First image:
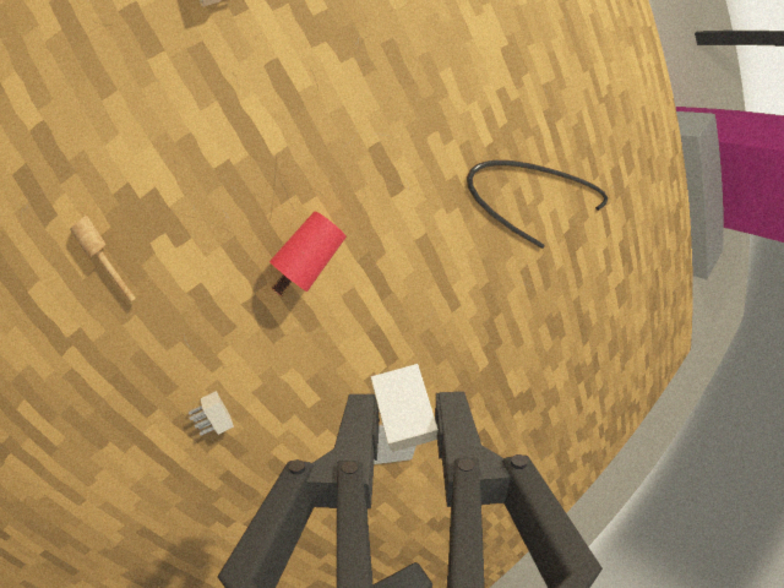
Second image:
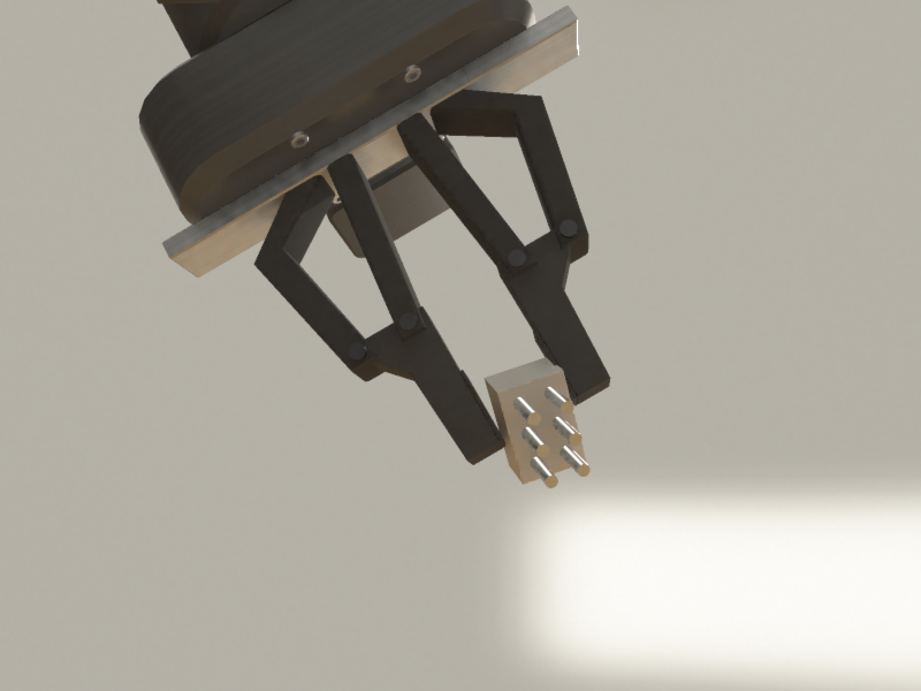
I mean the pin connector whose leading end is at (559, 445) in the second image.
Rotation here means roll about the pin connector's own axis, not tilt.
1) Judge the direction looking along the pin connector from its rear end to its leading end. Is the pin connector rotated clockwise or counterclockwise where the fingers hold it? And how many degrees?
14° counterclockwise
